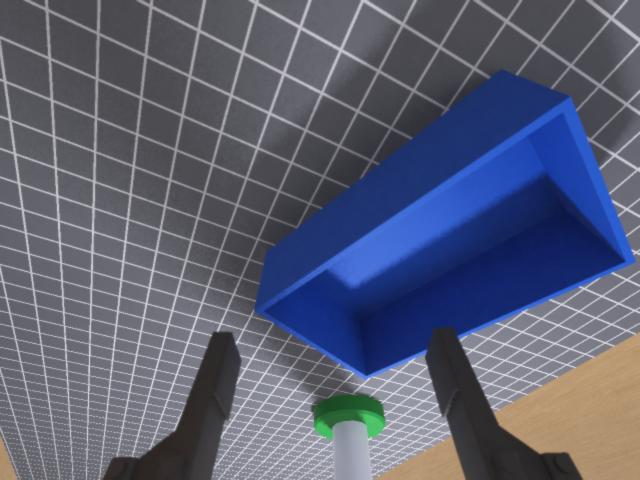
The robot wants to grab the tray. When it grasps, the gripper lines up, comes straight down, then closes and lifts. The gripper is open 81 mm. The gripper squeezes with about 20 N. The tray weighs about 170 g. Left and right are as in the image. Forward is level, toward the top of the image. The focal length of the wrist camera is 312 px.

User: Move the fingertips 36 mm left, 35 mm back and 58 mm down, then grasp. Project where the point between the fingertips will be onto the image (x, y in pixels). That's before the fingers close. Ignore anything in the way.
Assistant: (272, 297)

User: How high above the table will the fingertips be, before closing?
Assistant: 48 mm

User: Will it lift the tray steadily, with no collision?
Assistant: Yes.

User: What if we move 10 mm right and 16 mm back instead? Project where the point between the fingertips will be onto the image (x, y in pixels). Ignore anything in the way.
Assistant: (353, 365)

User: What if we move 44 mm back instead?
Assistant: (330, 394)

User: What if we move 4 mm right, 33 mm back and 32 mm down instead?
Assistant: (336, 328)
